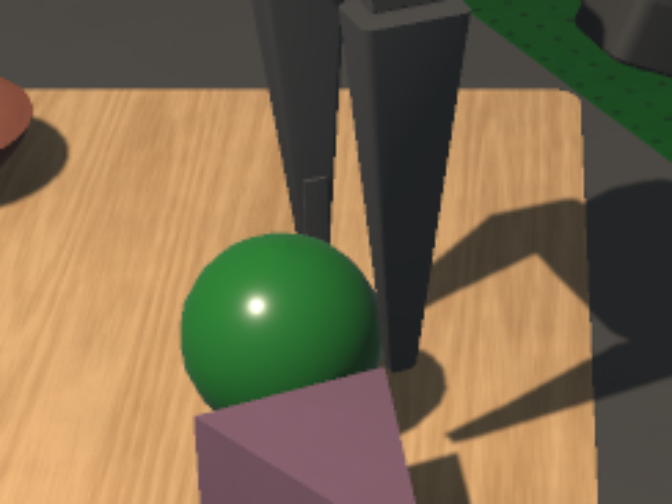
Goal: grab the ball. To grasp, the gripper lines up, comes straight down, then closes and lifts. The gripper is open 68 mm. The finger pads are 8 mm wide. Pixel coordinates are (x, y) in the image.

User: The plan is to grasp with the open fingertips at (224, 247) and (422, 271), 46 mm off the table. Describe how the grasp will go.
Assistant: A finger catches its edge, and pushes it aside.
